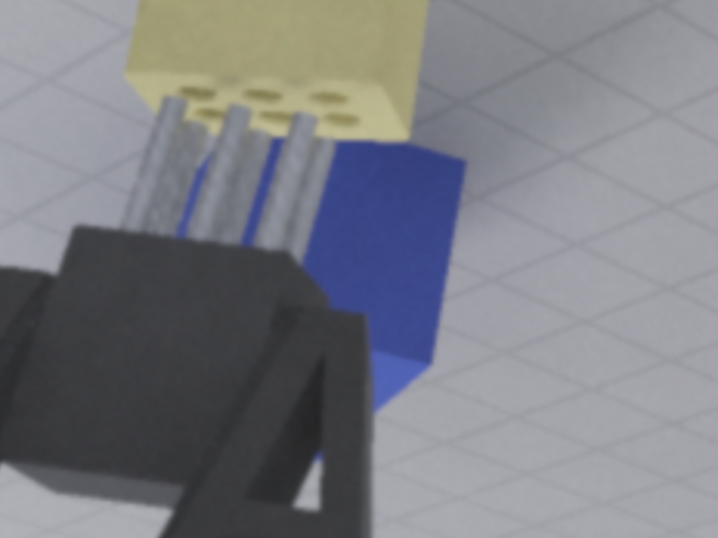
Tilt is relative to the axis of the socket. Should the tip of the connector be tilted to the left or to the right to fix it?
The tip should be tilted to the left.
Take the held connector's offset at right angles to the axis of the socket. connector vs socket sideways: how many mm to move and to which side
1.4 mm, right
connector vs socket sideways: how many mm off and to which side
1.4 mm, left
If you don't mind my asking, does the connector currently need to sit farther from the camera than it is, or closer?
farther
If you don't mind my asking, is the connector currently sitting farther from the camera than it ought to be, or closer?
closer
